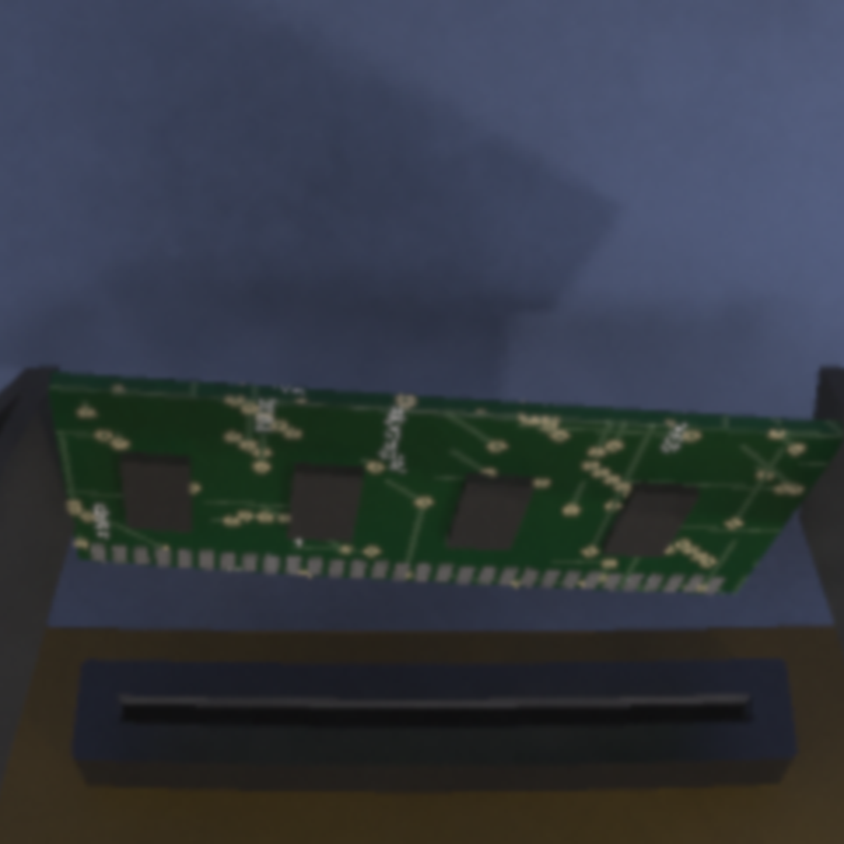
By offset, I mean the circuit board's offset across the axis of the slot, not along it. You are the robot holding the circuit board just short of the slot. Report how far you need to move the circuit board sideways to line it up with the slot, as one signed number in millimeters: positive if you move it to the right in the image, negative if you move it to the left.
+2.3 mm
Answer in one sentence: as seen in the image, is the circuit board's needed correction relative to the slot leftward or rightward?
Its needed correction is rightward.
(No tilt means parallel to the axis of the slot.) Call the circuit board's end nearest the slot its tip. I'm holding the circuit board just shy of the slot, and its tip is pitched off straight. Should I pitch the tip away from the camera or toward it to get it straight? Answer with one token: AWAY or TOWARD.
TOWARD
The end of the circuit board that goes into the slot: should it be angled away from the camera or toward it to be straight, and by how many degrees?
Toward the camera, 6°
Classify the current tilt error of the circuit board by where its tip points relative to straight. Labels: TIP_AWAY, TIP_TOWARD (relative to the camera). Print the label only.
TIP_AWAY
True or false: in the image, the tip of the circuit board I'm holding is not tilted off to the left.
False
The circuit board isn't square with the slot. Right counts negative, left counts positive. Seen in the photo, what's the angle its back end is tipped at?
-7°
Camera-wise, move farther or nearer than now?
Nearer
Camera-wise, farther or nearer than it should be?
Farther
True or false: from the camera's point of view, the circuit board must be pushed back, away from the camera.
False
